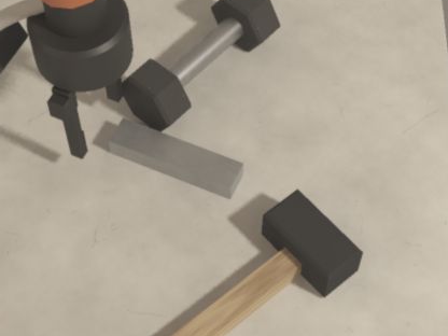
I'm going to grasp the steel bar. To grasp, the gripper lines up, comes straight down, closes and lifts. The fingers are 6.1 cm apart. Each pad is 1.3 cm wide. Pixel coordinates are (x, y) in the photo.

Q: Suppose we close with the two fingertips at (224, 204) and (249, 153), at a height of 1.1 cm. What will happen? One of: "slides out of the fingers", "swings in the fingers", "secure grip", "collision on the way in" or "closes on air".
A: swings in the fingers
